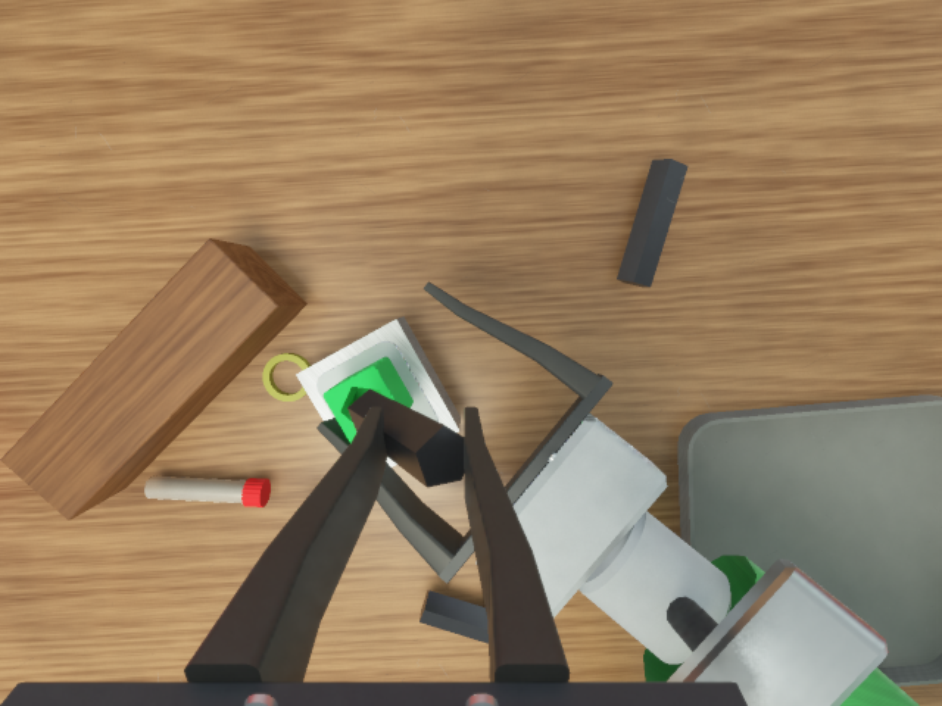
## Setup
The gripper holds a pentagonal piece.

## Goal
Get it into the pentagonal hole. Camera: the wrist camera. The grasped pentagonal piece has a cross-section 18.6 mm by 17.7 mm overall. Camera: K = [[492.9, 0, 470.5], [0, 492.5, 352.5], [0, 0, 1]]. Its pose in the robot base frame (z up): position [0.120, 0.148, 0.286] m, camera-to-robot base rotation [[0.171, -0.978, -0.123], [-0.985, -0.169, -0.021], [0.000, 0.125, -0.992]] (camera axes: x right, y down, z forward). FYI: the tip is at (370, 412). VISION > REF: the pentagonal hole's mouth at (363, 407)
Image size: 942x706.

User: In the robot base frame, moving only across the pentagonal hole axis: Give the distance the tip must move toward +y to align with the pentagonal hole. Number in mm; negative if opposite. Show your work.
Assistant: Move to the right ≈ -7.9 mm, along [0.17, -0.99, 0.00]
Move toward the bottom of the picture ≈ 3.7 mm, along [-0.99, -0.17, 0.00]
y: -7.9 × -0.99 + 3.7 × -0.17 = 7.2 mm
Final answer: 7.2
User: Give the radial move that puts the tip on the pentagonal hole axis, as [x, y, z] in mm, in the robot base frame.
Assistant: [-5.0, 7.2, 0.0]
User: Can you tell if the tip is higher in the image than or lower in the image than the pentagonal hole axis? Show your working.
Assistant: Tip at (370, 412), pentagonal hole at (363, 407)
Gap along the axis ≈ 24.2 mm
Pushed straight in, it lands at (381, 399)
Its miss has a component of 8.0 px toward the top of the picture
Scale that way ≈ 2.16 px/mm
Offset = 8.0 / 2.16 = 3.7 mm
Final answer: higher
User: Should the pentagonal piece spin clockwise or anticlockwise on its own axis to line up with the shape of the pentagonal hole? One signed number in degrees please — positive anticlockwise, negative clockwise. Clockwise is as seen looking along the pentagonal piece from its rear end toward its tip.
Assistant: 29
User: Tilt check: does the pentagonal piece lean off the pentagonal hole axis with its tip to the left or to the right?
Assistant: left
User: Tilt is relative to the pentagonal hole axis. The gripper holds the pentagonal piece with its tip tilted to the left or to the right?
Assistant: The tip is tilted to the left.
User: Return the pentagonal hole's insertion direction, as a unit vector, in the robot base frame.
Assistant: [0.00, 0.00, -1.00]
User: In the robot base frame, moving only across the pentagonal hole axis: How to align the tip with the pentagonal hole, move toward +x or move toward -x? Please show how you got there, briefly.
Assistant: Move to the right ≈ -7.9 mm, along [0.17, -0.99, 0.00]
Move toward the bottom of the picture ≈ 3.7 mm, along [-0.99, -0.17, 0.00]
x: -7.9 × 0.17 + 3.7 × -0.99 = -5.0 mm
Final answer: -x
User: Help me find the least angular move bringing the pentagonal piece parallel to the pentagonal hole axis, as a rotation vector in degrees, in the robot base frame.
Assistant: [-30, -6, 0]
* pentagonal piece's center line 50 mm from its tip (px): (422, 443)
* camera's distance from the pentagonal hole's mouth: 23.1 cm
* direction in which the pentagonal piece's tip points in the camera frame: [-0.50, -0.10, 0.86]
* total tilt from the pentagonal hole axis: 30 degrees
